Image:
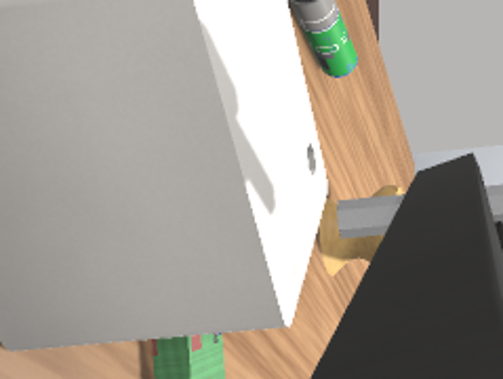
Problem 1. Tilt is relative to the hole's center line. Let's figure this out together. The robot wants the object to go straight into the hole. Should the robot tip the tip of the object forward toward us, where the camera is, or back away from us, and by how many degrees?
Back away from us, 6 degrees.
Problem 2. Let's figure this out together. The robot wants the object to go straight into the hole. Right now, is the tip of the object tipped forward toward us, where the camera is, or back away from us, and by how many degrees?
Forward toward us, 6 degrees.
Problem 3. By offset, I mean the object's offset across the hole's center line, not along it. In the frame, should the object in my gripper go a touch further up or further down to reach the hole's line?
up
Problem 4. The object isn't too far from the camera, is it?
No, it isn't.
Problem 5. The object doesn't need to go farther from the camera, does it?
Yes, it does.
